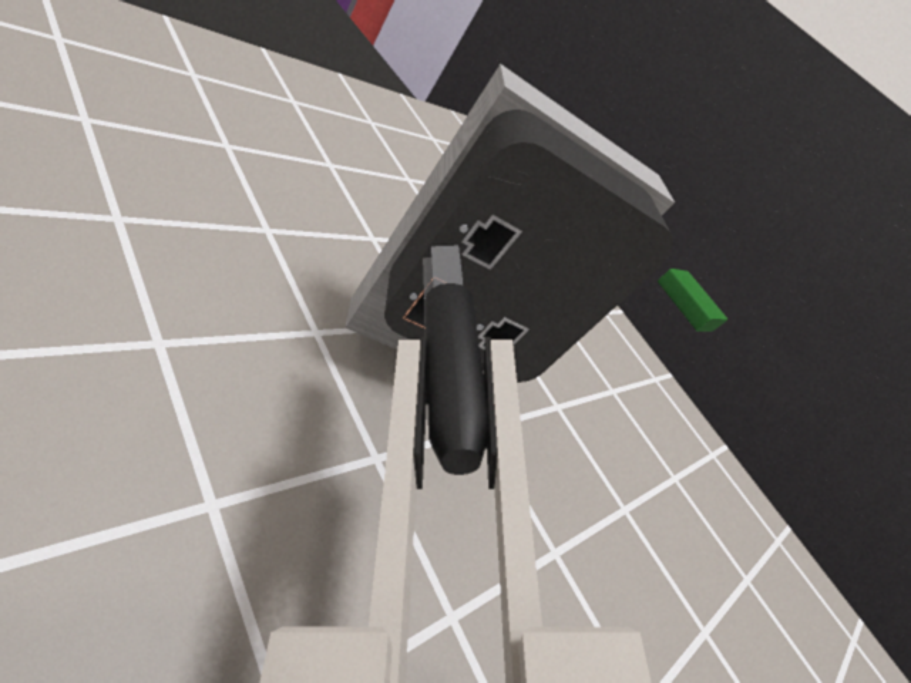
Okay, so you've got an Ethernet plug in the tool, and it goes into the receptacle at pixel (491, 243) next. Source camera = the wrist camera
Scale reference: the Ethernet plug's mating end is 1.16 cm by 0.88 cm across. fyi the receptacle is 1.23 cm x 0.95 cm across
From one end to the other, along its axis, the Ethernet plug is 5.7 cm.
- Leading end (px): (445, 264)
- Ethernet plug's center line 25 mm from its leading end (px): (451, 335)
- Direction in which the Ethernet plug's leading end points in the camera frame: [-0.06, -0.72, 0.69]
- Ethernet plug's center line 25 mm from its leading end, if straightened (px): (444, 333)
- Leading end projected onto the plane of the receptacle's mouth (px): (445, 244)
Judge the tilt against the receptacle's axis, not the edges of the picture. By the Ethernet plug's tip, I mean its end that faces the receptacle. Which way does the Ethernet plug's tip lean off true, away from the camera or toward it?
Toward
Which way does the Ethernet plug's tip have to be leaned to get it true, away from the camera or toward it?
Away
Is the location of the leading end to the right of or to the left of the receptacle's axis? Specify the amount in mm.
12.1 mm left
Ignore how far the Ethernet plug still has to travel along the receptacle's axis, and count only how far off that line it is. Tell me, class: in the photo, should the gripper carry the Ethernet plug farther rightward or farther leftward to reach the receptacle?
It should carry it farther rightward.
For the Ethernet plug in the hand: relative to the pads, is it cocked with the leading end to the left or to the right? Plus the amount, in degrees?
4° left
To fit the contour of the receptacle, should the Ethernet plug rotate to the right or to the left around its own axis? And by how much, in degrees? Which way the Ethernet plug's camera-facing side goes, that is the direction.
32° right
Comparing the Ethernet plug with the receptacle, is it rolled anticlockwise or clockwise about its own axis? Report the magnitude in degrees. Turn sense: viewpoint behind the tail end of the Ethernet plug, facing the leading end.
32° anticlockwise
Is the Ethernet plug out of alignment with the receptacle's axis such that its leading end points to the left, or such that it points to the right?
Left
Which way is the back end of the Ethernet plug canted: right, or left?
It's canted right.
